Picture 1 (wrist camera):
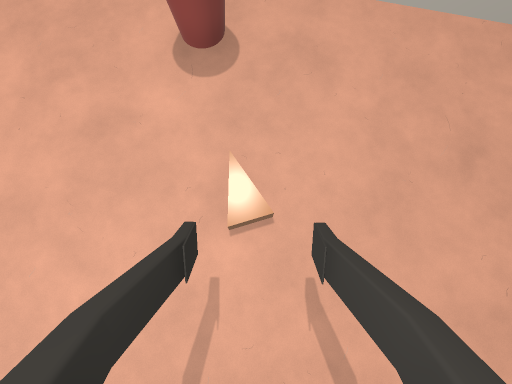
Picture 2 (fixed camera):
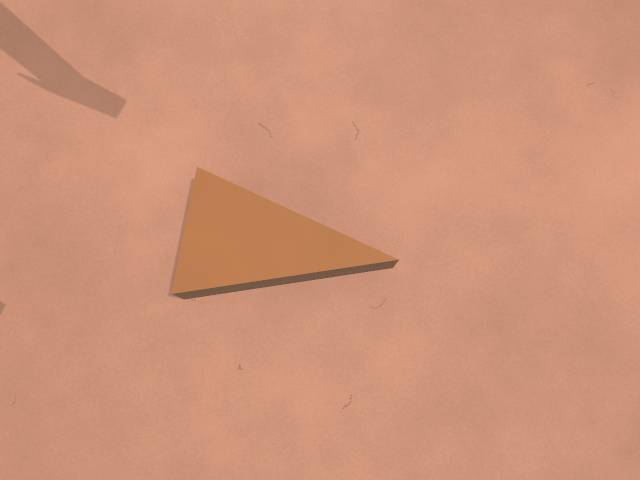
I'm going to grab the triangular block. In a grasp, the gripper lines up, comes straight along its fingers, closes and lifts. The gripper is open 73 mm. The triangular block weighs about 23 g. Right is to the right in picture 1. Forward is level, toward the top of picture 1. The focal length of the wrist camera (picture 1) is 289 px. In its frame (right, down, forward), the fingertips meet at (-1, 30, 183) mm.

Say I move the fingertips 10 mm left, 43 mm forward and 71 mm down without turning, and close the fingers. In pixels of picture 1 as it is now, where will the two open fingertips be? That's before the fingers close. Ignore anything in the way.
(203, 202) and (283, 202)

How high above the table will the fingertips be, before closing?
11 mm

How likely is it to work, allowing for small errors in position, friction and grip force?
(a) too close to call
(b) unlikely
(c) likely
c
